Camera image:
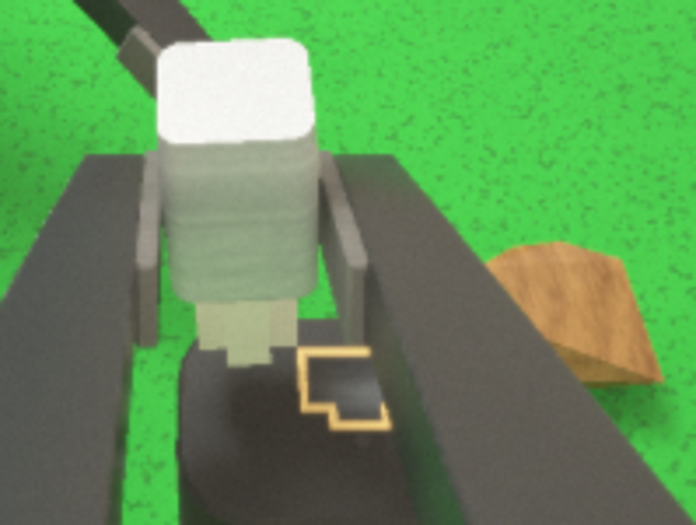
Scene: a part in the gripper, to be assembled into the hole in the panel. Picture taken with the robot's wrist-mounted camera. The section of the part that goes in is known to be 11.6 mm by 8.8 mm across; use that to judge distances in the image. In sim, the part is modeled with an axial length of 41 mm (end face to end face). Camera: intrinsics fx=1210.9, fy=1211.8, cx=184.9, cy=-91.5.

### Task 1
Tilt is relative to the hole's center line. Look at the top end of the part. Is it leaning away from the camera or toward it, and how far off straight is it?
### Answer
Toward the camera, 4.9 degrees
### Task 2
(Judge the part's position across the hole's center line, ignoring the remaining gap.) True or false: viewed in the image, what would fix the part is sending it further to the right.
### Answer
True
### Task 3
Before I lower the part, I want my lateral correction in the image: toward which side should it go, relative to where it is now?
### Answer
The right.
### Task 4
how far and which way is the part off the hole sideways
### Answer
13.5 mm left
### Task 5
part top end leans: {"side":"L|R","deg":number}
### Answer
{"side":"L","deg":1.6}
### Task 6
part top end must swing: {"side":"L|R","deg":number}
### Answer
{"side":"R","deg":1.6}
